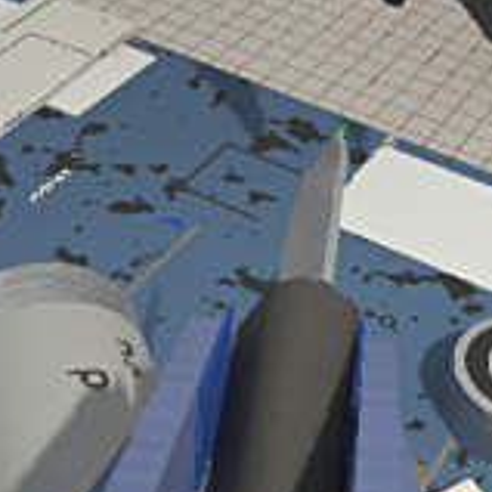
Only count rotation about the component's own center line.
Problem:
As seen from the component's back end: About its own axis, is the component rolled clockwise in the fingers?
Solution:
Yes
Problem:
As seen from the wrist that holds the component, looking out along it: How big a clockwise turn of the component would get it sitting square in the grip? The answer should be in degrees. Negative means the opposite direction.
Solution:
-25
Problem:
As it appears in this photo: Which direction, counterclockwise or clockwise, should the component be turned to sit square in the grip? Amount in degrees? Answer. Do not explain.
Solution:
25° counterclockwise
